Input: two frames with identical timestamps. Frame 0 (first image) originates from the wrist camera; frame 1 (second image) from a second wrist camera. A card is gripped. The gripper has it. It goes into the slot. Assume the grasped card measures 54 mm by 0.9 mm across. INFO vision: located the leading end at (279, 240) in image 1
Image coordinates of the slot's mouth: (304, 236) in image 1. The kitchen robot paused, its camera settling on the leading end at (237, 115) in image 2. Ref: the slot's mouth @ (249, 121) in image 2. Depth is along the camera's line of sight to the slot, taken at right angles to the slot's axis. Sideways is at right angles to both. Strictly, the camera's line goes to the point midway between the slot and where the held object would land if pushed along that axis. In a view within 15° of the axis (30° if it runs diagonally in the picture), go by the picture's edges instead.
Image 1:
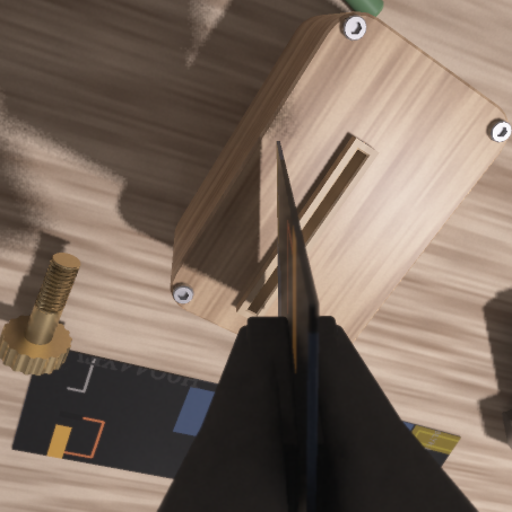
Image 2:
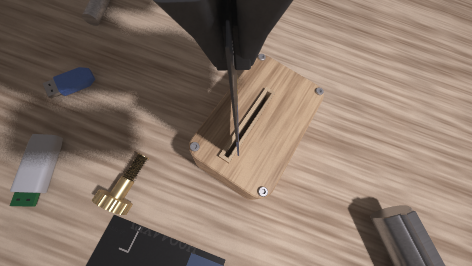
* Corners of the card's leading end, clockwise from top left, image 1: (276, 146), (280, 146), (281, 325), (278, 325)

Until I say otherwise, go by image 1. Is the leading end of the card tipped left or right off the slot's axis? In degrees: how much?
Right, 5°

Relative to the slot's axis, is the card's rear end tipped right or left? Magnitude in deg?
Left, 5°
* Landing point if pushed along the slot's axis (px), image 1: (275, 232)

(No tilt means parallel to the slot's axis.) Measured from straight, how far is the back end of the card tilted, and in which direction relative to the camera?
6°, toward the camera
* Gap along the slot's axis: 5.7 mm

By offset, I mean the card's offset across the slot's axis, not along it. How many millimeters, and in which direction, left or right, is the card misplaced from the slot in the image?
6.9 mm, left

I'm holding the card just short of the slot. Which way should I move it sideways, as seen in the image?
Right.
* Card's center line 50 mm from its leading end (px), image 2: (233, 62)
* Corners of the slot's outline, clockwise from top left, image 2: (267, 90), (271, 93), (228, 157), (223, 154)

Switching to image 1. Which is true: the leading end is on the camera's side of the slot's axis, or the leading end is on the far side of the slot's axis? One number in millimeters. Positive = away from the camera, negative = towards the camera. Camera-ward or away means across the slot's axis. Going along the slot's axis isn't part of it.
-5.0

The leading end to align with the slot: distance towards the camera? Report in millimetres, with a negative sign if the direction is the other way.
-5.0
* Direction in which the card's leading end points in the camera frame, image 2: [0.02, 0.39, 0.92]
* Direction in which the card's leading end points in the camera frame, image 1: [0.03, -0.28, 0.96]

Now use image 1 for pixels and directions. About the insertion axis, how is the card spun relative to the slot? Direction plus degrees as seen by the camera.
CCW 33°

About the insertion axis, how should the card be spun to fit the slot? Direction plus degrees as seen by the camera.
CW 33°
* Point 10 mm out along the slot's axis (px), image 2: (251, 116)
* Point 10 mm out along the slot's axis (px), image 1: (312, 251)
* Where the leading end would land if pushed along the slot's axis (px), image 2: (236, 118)

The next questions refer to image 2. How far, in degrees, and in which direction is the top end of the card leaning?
8° to the left

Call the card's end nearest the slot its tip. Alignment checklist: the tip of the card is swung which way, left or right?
right
